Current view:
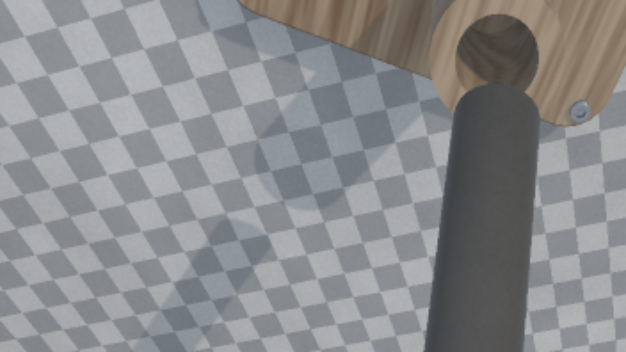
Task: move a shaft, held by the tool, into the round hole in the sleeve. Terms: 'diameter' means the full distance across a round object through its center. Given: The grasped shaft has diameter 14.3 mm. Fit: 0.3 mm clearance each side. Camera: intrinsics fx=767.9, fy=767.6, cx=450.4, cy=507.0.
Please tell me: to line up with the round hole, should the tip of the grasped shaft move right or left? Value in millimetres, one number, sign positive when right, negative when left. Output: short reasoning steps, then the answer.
Leading end at (496, 121), round hole at (496, 61)
Gap along the axis ≈ 18.7 mm
Pushed straight in, it lands at (493, 72)
Its miss has a component of 4.5 px left
Scale that way ≈ 5.63 px/mm
Offset = 4.5 / 5.63 = 0.8 mm
Answer: 0.8
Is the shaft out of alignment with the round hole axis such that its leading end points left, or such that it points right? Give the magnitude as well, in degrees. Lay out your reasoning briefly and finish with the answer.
Leading end at (496, 121)
30 mm back along its center line: (481, 271)
If it were straight, that would be at (503, 221)
The difference has a component of 27.0 px left
At about 6.89 px/mm, that's 27.0 / 6.89 = 3.9 mm
Its rear end leans asin(3.9 / 30) = 7° that way, so its leading end points right
Answer: 7° right
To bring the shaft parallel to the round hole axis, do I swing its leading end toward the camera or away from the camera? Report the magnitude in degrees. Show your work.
If it were straight, the shaft would be seen about 25° from end-on
It's seen about 43° from end-on
Its rear end leans 43 - 25 = 18° away from the camera, so its leading end points toward the camera
Answer: 18° away
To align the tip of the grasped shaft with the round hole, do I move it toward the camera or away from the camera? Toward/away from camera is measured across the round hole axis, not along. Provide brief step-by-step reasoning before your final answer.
Leading end at (496, 121), round hole at (496, 61)
Gap along the axis ≈ 18.7 mm
Pushed straight in, it lands at (493, 72)
Its miss has a component of 10.8 px away from the camera
Scale that way ≈ 5.97 px/mm
Offset = 10.8 / 5.97 = 1.8 mm
Answer: Toward
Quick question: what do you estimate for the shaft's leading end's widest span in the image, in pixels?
87
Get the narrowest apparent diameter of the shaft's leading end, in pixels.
71
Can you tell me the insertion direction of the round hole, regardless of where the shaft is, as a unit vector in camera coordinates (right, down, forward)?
[0.00, -0.78, 0.62]
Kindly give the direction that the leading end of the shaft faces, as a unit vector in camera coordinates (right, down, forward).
[0.10, -0.93, 0.35]
